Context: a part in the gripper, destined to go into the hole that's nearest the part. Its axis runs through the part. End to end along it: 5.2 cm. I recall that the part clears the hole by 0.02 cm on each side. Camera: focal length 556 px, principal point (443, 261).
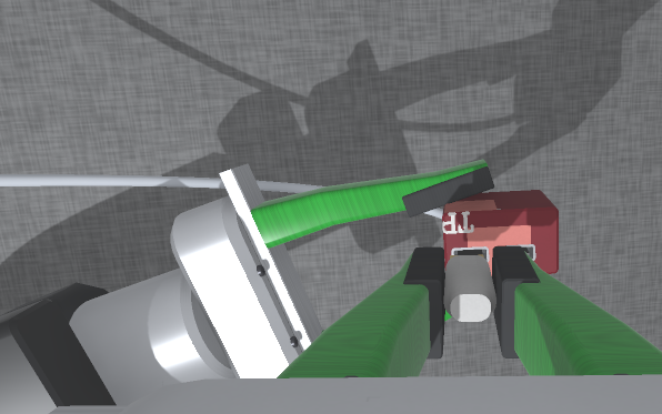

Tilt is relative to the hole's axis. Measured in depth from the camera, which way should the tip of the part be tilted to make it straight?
Toward the camera
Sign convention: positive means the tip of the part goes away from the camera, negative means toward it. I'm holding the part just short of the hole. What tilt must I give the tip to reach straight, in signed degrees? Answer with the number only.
-2.0
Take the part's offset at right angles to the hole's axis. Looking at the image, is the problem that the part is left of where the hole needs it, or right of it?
It's left of it.
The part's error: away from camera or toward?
Toward the camera.
